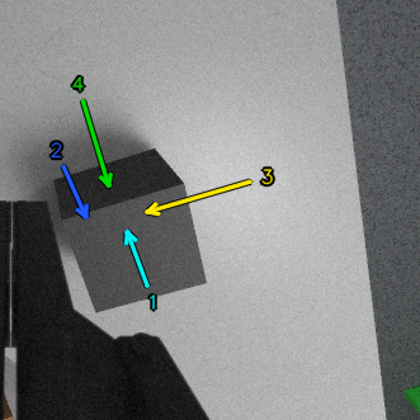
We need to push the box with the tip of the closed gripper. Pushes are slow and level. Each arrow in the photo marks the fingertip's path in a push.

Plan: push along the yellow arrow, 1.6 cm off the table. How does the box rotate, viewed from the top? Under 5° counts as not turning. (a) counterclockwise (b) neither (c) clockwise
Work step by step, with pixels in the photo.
The push goes from [249, 181] to [147, 211].
In the photo, it goes mostly left.
The center of mass is at [125, 228]. Projected to the push's height, it's at [122, 220].
The push's line passes through the center of mass.
Pushing left, through the center of mass, slides it with almost no turn.
Answer: b
